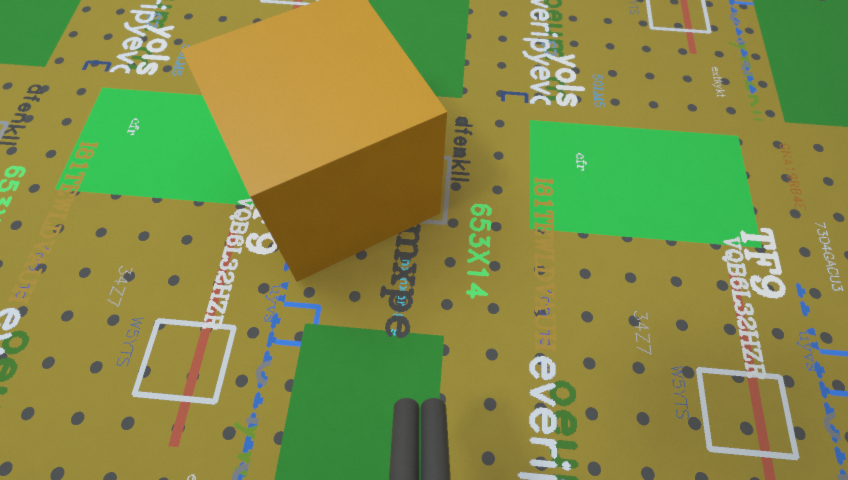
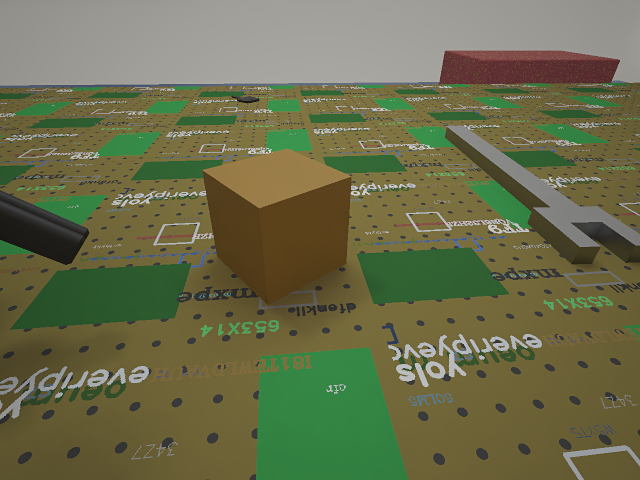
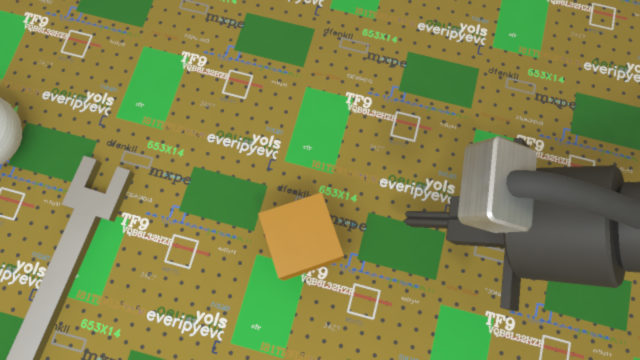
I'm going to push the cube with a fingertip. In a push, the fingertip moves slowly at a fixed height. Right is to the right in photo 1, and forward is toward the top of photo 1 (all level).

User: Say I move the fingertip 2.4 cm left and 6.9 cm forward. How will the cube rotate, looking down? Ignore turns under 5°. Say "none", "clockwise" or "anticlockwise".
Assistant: none

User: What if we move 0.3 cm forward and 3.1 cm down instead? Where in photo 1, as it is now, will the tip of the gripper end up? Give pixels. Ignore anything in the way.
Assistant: (419, 425)

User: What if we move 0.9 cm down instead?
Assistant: (419, 426)
